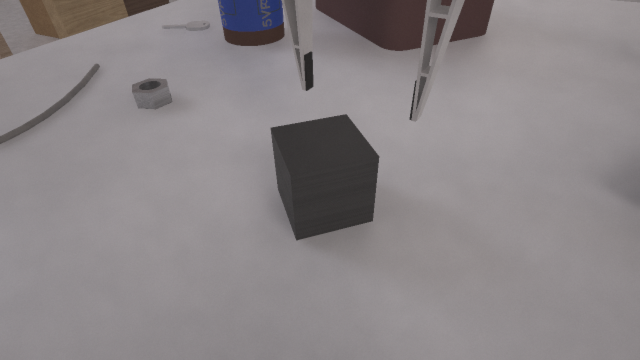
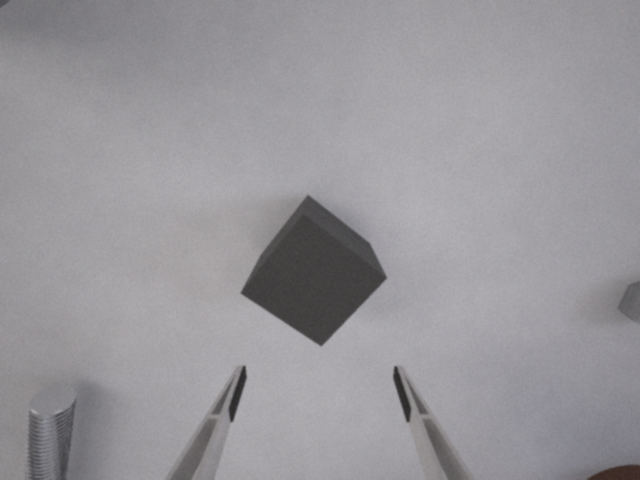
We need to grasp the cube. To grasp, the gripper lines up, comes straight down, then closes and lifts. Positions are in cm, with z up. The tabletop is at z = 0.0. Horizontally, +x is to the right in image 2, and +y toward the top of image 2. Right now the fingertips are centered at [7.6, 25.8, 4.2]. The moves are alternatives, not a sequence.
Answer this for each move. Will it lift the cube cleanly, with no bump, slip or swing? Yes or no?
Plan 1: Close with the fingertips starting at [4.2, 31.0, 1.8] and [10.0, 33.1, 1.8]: No
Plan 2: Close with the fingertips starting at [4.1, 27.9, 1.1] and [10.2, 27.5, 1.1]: No
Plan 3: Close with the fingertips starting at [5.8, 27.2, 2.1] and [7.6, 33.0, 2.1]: Yes
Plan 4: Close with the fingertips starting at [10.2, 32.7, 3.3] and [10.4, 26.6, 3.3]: No
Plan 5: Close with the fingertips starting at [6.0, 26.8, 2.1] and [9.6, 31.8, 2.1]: Yes
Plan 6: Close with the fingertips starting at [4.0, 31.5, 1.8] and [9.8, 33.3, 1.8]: No
